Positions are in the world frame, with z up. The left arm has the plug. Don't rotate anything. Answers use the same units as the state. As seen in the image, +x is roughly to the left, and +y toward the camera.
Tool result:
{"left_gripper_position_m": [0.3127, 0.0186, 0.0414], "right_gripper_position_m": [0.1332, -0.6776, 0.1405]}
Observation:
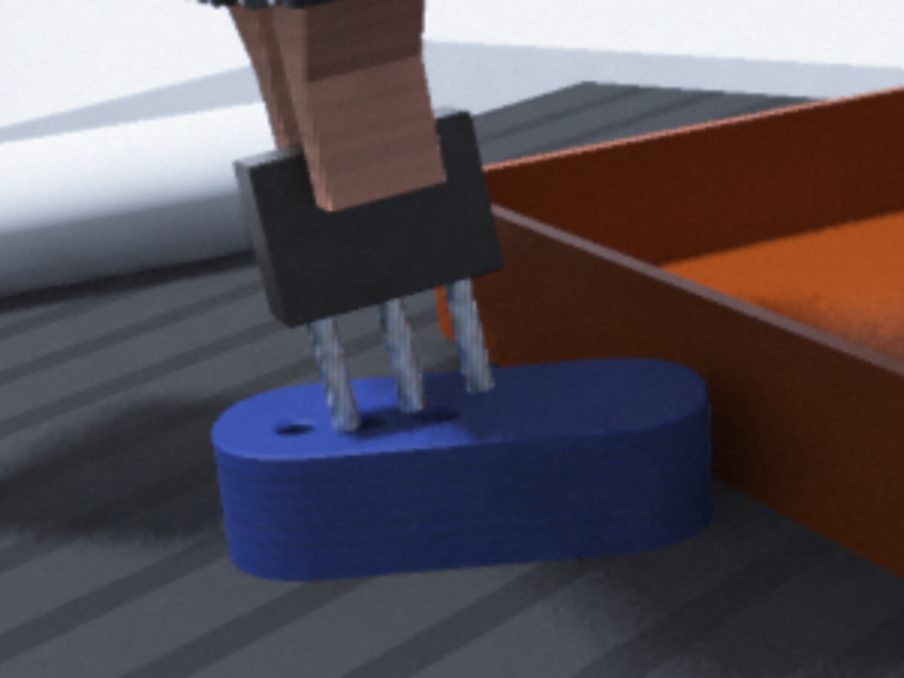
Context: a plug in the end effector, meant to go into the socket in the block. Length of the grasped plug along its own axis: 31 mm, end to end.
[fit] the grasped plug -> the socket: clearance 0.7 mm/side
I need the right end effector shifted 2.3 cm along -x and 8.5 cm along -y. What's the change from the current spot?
[-0.0230, -0.0850, 0.0000]
